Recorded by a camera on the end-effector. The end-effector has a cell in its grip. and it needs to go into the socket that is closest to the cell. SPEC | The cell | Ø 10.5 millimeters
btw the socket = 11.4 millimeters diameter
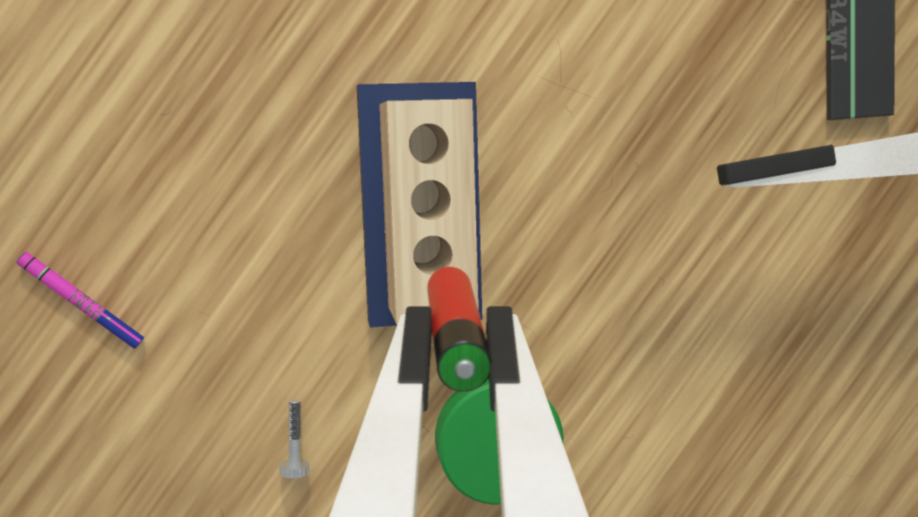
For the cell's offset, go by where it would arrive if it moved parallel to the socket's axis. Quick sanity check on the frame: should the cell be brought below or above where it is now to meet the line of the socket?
Above
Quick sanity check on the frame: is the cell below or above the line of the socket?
Below
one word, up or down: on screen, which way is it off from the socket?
down
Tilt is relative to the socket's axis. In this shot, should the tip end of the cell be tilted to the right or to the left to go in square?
It should be tilted to the left.
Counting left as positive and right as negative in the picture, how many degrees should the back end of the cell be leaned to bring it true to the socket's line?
-5°
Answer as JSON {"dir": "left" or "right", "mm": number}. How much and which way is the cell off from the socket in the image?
{"dir": "left", "mm": 2.1}
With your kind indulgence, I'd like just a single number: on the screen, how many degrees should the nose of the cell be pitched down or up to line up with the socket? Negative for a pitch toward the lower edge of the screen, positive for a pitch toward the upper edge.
-10°
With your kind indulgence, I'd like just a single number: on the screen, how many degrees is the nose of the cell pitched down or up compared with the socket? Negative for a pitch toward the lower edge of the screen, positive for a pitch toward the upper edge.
+10°
